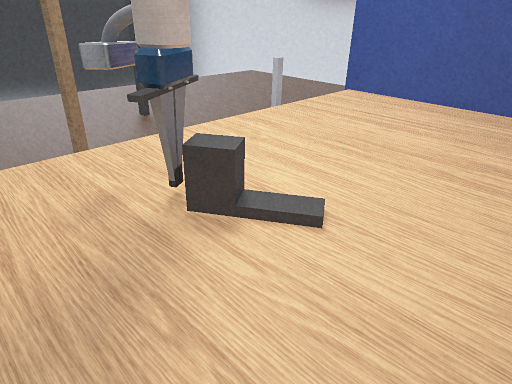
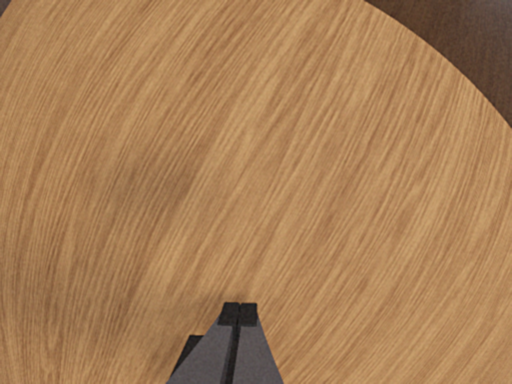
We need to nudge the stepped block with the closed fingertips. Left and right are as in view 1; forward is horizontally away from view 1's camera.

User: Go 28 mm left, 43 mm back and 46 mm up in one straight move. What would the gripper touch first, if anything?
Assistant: Nothing
